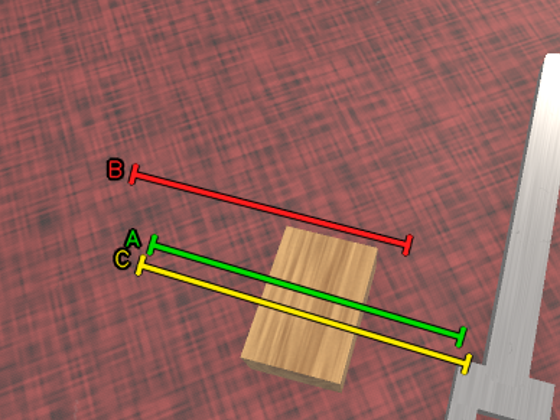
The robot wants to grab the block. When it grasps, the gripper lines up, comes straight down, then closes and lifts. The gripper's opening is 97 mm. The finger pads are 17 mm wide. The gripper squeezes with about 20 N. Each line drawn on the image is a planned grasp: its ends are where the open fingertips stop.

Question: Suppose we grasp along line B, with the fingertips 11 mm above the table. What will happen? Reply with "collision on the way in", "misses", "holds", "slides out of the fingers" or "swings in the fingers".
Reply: slides out of the fingers
